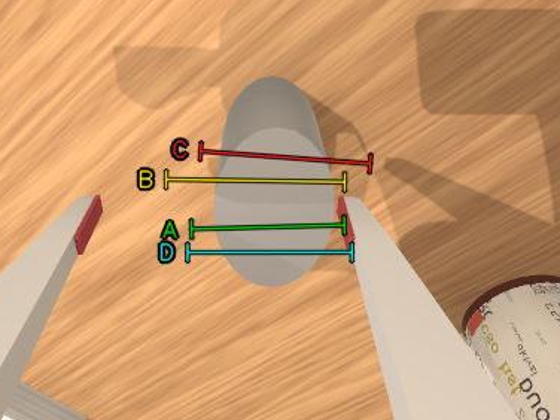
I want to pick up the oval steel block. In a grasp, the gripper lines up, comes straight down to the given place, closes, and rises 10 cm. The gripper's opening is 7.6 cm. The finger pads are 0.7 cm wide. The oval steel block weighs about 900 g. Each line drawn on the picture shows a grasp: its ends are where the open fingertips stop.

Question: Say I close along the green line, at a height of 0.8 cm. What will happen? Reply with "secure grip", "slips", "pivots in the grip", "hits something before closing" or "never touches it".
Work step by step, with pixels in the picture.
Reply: Open fingertips: [191, 229] and [344, 225]
Way in: clear.
The fingers overlap it by 3.4 cm from their tips.
They meet a corner or a slope.
That's too steep for friction to hold.
Answer: slips
